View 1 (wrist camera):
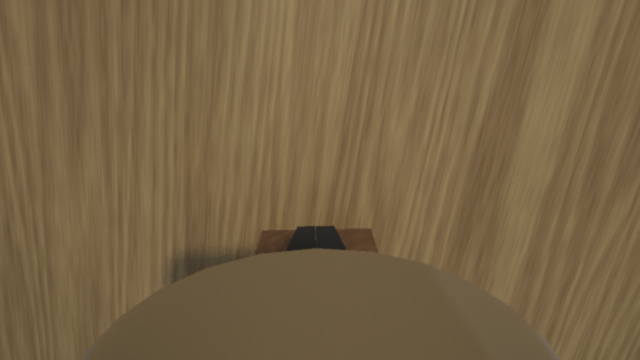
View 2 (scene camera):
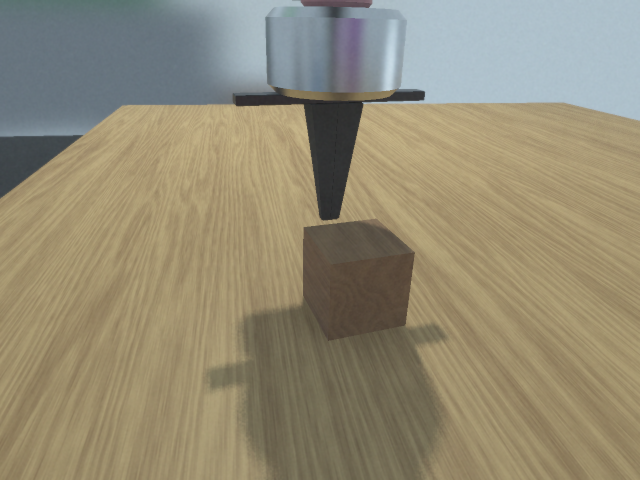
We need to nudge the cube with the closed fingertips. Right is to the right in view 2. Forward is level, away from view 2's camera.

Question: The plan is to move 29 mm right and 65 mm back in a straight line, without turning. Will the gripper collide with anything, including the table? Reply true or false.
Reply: true
